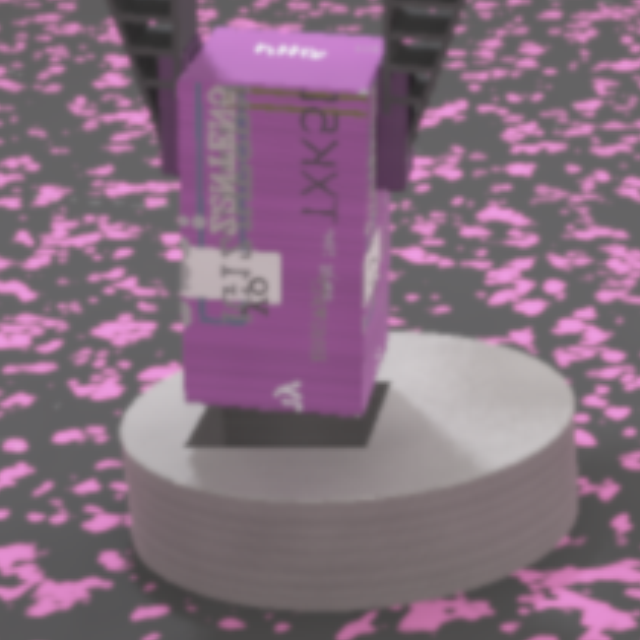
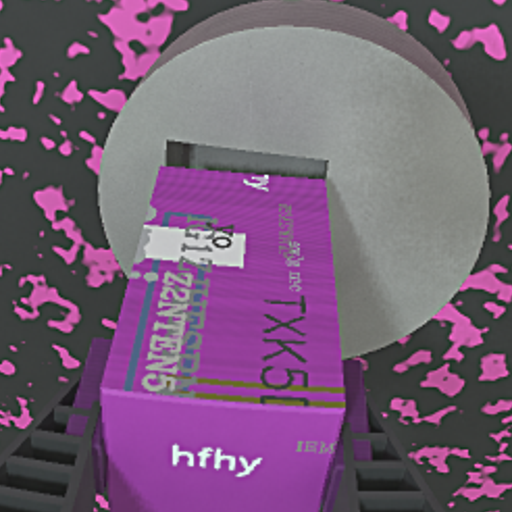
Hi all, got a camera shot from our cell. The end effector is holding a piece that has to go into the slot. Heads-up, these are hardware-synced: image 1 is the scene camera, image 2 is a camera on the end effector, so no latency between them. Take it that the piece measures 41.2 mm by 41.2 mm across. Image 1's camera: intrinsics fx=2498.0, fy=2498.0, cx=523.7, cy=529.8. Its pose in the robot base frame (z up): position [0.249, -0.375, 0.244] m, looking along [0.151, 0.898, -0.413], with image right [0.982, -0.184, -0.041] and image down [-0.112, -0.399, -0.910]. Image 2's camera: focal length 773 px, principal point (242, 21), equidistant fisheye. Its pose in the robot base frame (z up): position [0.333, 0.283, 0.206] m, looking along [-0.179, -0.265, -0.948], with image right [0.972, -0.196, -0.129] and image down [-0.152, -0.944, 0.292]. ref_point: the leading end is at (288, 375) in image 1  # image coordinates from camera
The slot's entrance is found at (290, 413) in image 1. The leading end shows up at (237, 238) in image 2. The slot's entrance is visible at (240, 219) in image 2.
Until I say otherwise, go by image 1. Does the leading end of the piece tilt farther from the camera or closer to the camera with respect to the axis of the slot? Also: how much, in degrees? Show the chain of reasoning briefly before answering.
If it were straight, the piece would be seen about 69° from end-on
It's seen about 66° from end-on
Its back end leans 69 - 66 = 3° closer to the camera, so its leading end points farther from the camera
So: 3 degrees farther
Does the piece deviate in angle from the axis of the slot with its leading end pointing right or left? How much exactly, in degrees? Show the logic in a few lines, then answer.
Leading end at (288, 375)
50 mm back along its center line: (288, 172)
If it were straight, that would be at (271, 169)
The difference has a component of 17.2 px right
At about 4.43 px/mm, that's 17.2 / 4.43 = 3.9 mm
Its back end leans asin(3.9 / 50) = 4° that way, so its leading end points left
So: 4 degrees left
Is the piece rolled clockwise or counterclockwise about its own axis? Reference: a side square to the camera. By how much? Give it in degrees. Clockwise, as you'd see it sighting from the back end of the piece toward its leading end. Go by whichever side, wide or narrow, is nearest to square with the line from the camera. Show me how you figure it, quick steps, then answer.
Across its leading end, its midline runs from (205, 369) to (372, 382)
Square to the camera, that would run from (203, 375) to (373, 376)
So it's rolled about 10° clockwise
So: 10 degrees clockwise
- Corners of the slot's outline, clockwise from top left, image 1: (219, 381), (392, 380), (366, 447), (182, 448)
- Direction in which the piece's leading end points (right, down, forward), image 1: [-0.04, 0.89, 0.46]
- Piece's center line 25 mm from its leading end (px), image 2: (231, 299)
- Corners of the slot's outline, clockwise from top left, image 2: (166, 139), (328, 160), (309, 291), (161, 270)
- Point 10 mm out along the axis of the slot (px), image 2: (235, 239)
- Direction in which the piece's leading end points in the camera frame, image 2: [0.04, -0.34, 0.94]
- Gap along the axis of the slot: 9.5 mm
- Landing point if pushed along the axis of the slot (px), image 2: (241, 219)
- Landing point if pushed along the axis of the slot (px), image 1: (291, 413)
